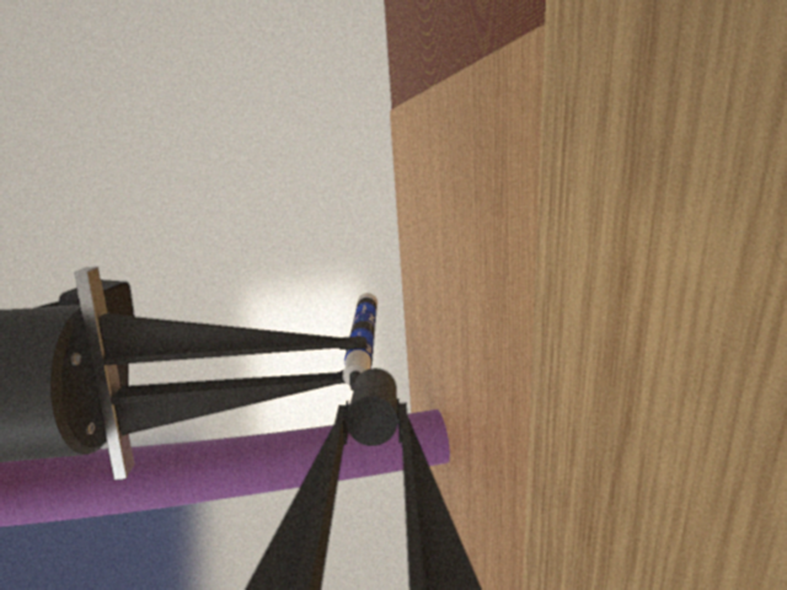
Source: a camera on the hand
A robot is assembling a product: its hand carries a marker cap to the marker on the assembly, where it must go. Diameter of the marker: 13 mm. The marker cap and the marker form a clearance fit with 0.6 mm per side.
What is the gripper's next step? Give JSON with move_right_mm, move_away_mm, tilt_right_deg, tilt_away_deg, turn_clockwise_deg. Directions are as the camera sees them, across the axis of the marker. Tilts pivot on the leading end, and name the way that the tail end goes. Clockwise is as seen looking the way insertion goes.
{"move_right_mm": -9.3, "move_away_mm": 6.7, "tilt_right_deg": 2, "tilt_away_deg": 8, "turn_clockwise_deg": 0}
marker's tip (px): (354, 387)
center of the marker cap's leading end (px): (375, 388)
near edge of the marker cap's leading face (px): (378, 367)
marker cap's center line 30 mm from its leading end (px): (372, 416)
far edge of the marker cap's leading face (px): (373, 408)
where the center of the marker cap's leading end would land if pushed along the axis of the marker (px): (376, 376)
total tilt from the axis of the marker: 7.9°
